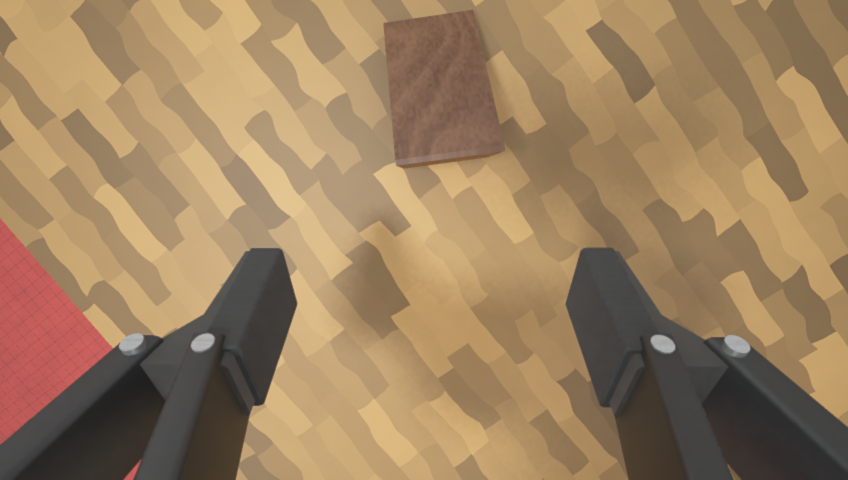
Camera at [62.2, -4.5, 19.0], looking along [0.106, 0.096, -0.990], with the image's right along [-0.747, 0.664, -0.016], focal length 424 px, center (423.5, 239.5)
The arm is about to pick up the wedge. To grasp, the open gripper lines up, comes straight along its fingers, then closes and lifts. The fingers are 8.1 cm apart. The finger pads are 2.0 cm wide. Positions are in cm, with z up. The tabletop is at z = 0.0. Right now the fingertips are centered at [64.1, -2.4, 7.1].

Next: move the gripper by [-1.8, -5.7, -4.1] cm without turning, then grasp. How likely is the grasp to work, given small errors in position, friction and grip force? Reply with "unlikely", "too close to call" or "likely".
unlikely
